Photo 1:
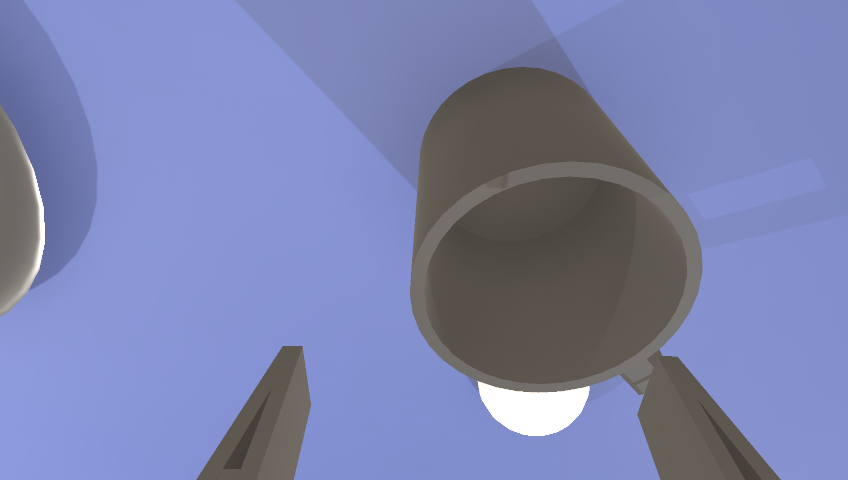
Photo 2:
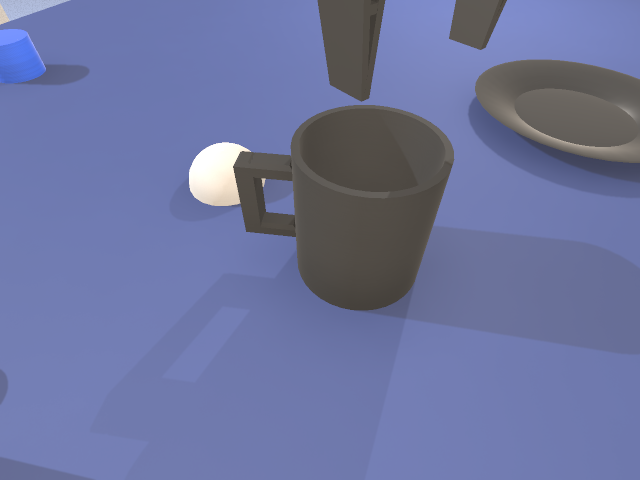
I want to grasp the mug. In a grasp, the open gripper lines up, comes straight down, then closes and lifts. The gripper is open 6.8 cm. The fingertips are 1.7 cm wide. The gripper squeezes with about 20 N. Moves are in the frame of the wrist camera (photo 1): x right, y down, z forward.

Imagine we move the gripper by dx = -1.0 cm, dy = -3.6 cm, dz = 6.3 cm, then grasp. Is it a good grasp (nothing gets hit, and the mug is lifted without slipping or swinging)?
Yes.
